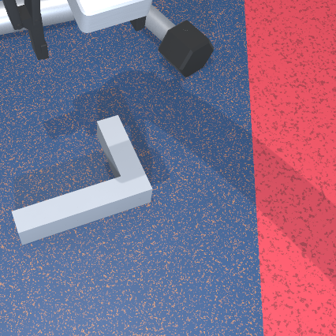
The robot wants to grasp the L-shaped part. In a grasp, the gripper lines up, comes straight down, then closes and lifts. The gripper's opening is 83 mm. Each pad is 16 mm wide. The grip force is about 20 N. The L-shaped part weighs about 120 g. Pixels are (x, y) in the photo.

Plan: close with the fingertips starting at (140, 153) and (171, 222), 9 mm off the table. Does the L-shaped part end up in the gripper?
No.
